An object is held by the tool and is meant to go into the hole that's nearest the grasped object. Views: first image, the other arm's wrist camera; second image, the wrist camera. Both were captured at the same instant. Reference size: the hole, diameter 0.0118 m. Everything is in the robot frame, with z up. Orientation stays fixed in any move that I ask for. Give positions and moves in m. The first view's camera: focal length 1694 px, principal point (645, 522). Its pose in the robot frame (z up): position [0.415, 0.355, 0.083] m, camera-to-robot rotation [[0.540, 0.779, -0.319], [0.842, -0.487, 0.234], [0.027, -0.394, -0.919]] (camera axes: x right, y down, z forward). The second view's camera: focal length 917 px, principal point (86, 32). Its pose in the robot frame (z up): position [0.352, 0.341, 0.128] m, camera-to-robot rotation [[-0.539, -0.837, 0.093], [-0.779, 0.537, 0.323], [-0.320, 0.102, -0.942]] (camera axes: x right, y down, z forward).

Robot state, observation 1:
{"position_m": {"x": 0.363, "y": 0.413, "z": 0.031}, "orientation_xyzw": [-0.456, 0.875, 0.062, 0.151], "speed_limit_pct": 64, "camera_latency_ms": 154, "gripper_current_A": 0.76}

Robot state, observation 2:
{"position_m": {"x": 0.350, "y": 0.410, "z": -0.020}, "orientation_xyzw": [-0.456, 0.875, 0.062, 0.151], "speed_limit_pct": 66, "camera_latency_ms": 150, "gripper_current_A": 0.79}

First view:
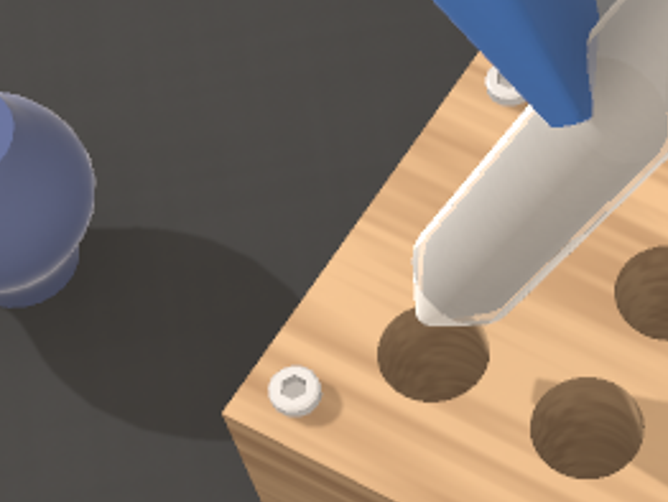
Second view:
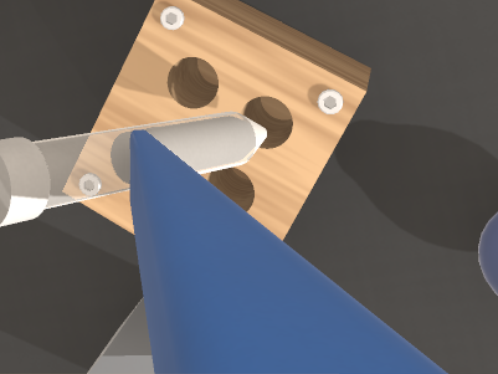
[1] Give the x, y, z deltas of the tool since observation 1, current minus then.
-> {"x": -0.013, "y": -0.003, "z": -0.051}
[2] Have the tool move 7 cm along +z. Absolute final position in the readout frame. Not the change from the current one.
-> {"x": 0.350, "y": 0.410, "z": 0.050}
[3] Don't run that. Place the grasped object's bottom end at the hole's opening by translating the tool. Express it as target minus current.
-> {"x": 0.001, "y": -0.001, "z": -0.006}
